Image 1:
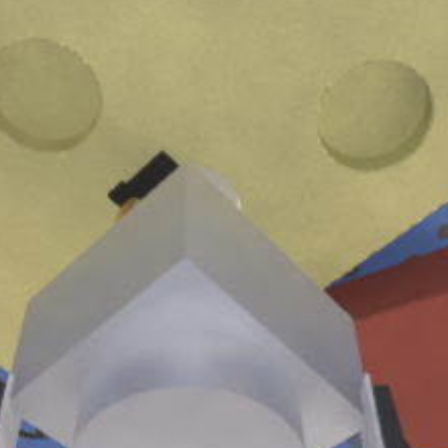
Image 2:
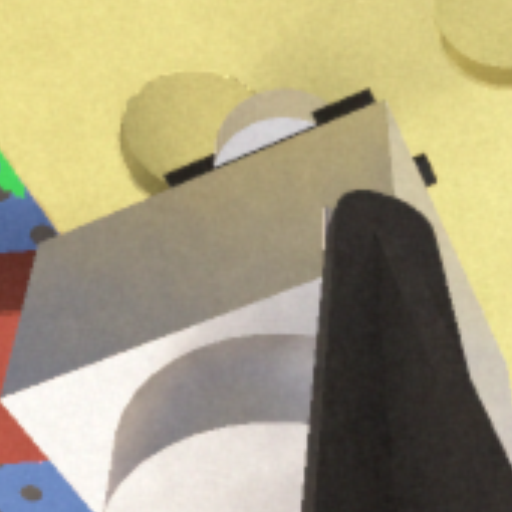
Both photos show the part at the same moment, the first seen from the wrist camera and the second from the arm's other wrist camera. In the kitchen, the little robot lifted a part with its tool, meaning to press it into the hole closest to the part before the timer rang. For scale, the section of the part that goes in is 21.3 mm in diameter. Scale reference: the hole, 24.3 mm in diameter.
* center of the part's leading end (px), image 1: (193, 206)
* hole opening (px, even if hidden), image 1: (210, 251)
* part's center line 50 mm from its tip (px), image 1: (190, 344)
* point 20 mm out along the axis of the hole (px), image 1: (210, 301)
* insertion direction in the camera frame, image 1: [0.00, -0.71, 0.71]
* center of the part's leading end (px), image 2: (285, 149)
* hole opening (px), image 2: (198, 146)
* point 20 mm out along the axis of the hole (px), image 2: (190, 219)
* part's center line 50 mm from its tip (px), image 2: (281, 359)
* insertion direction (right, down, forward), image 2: [0.00, -0.71, 0.71]
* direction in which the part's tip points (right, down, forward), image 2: [0.00, -0.71, 0.71]
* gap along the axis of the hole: 0.7 mm
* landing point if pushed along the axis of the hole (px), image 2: (285, 147)
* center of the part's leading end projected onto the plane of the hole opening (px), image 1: (193, 204)
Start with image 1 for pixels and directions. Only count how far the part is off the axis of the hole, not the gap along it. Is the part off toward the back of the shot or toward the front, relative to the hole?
Toward the front
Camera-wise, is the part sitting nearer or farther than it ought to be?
nearer
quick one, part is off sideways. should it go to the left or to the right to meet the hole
to the right
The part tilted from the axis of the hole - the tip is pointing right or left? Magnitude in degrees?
0 degrees
